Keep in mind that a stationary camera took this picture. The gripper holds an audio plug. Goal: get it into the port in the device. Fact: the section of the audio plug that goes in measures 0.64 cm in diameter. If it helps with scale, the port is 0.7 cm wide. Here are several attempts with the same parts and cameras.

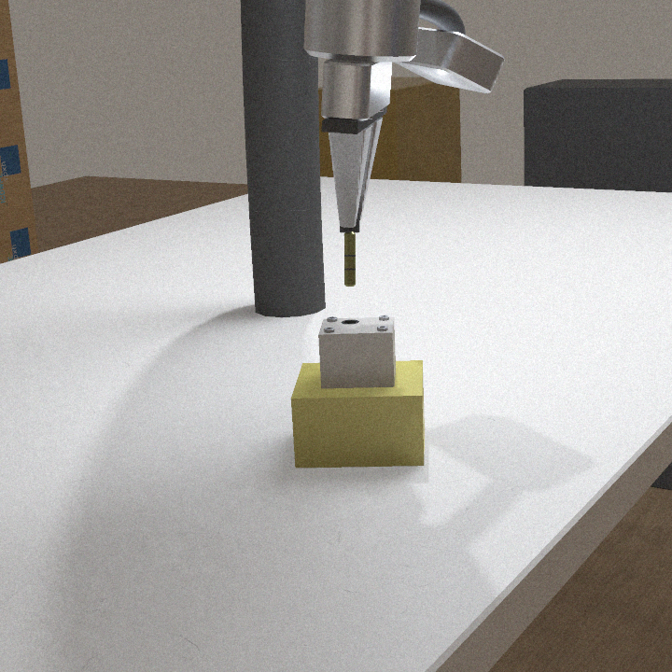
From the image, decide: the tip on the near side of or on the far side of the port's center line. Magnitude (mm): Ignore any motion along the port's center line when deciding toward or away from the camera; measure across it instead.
4 mm to the near side
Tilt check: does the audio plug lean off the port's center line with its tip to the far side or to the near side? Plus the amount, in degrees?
15.1° to the near side
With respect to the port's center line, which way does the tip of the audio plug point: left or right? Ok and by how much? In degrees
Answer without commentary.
2.4° left
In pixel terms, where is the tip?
(350, 286)
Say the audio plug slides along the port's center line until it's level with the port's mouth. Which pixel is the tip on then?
(351, 323)
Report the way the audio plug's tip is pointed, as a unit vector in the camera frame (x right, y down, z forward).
[0.01, 1.00, 0.02]

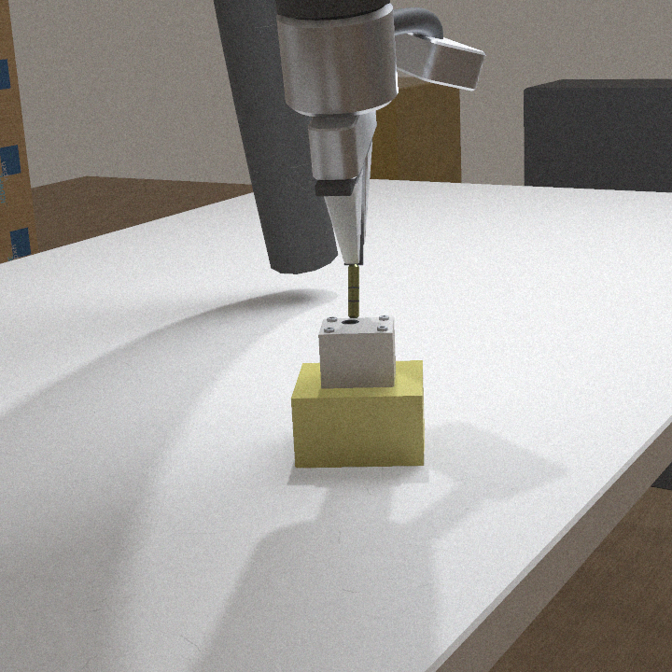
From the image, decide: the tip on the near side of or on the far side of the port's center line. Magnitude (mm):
5 mm to the far side
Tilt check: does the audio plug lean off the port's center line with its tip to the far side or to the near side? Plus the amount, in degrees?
17.5° to the near side
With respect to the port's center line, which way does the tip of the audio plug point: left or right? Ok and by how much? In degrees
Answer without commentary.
2.8° left
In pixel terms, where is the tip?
(353, 318)
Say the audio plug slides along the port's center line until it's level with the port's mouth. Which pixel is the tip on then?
(353, 319)
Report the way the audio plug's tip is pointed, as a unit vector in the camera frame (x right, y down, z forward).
[0.00, 1.00, -0.02]

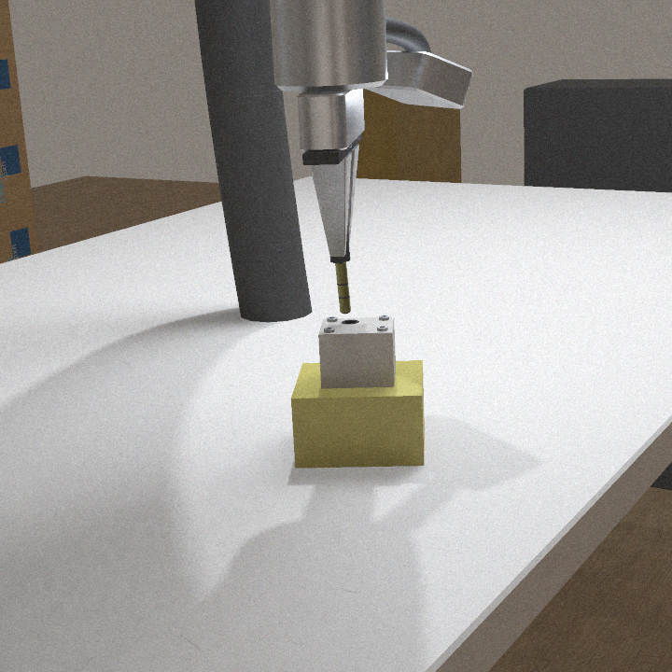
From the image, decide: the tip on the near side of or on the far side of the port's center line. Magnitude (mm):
0 mm
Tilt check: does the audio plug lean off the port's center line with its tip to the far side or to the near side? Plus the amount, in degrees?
0.0°
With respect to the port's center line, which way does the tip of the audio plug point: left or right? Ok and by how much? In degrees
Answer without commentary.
2.8° right
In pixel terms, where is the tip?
(345, 312)
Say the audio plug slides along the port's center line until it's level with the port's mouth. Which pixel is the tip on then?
(346, 322)
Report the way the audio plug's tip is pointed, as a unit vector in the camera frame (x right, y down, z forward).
[0.10, 0.95, 0.28]

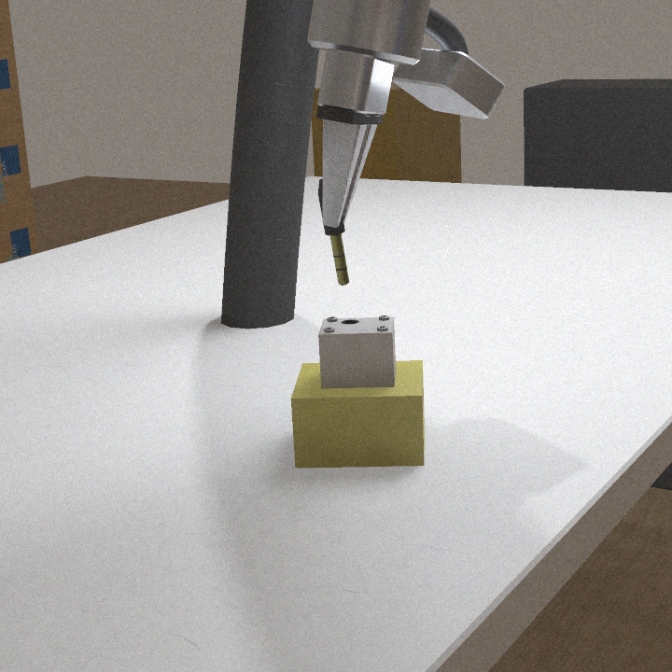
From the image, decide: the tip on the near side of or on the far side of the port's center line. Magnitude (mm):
5 mm to the near side
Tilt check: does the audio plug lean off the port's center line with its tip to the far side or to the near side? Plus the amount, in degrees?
4.5° to the far side
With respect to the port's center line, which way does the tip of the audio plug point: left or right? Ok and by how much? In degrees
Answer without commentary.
6.7° right
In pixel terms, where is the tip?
(344, 284)
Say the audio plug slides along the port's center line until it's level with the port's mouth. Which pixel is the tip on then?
(346, 324)
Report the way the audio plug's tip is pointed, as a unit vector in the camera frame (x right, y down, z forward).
[0.16, 0.92, 0.35]

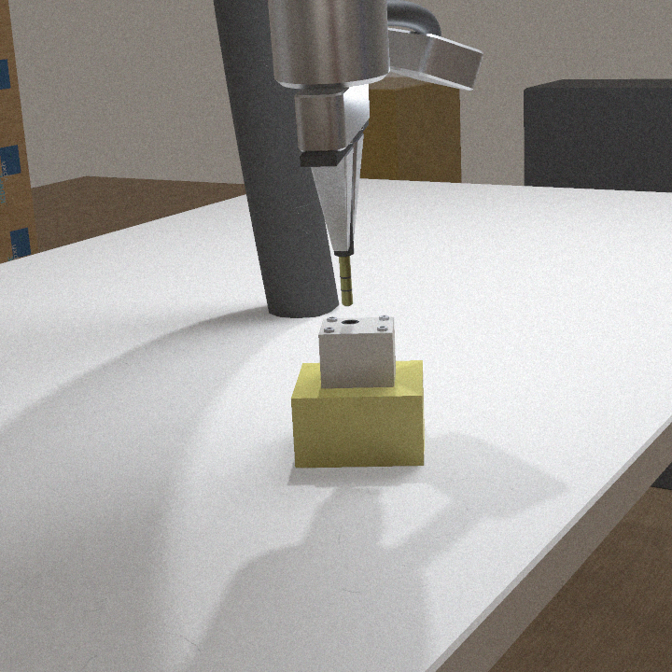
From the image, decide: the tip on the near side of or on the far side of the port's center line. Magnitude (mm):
3 mm to the near side
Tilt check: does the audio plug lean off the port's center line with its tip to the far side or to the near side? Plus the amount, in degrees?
5.0° to the far side
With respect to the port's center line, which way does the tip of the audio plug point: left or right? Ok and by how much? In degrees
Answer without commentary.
1.0° right
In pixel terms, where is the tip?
(347, 305)
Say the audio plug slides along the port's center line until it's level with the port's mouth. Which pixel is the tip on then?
(348, 323)
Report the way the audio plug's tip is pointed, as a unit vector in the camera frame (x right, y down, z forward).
[0.06, 0.93, 0.36]

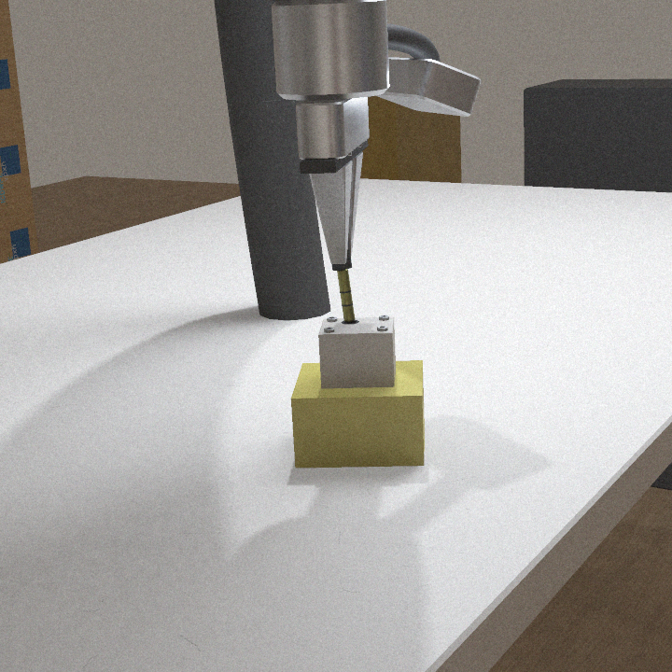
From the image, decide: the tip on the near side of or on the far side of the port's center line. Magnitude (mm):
2 mm to the near side
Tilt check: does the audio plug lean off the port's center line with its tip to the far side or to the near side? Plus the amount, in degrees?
4.0° to the near side
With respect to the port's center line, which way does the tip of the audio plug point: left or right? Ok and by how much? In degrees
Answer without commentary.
5.2° right
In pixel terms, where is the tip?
(349, 321)
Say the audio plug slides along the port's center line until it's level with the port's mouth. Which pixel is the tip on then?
(349, 323)
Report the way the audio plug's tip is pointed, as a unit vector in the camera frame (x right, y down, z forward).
[0.14, 0.97, 0.21]

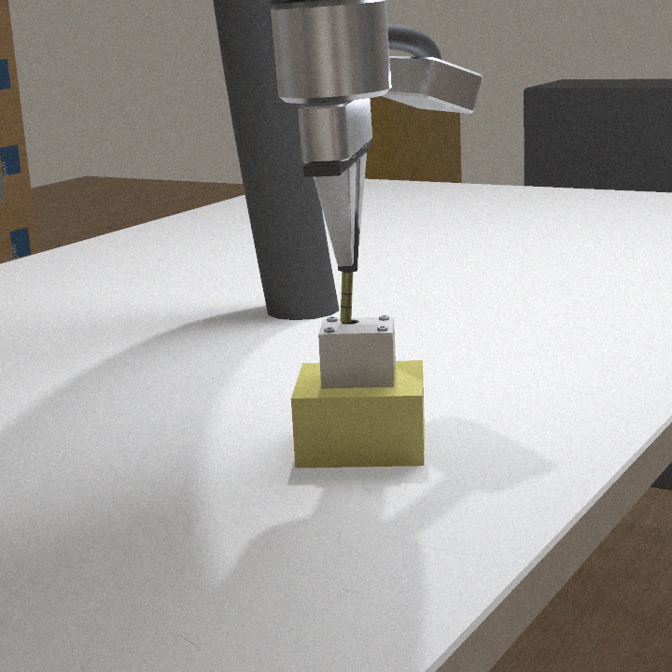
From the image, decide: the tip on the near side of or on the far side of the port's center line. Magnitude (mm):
2 mm to the near side
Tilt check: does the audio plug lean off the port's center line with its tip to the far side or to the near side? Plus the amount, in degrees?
1.0° to the near side
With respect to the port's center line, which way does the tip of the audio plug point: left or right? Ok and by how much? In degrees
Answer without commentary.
4.7° left
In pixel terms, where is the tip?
(345, 322)
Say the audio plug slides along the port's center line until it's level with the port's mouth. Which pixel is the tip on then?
(345, 323)
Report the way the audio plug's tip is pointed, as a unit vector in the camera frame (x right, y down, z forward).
[-0.03, 0.96, 0.26]

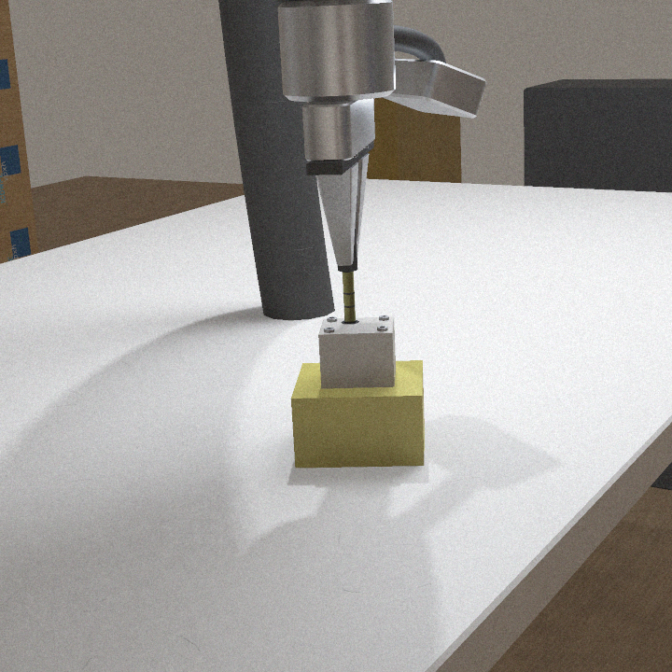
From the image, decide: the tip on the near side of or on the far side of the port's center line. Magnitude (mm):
0 mm
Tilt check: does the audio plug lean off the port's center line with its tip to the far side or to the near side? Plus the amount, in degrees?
0.0°
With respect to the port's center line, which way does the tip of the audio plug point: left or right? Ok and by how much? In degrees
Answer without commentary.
0.0°
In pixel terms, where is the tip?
(350, 321)
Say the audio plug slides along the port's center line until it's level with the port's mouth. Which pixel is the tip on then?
(350, 322)
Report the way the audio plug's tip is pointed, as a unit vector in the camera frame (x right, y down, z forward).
[0.05, 0.96, 0.28]
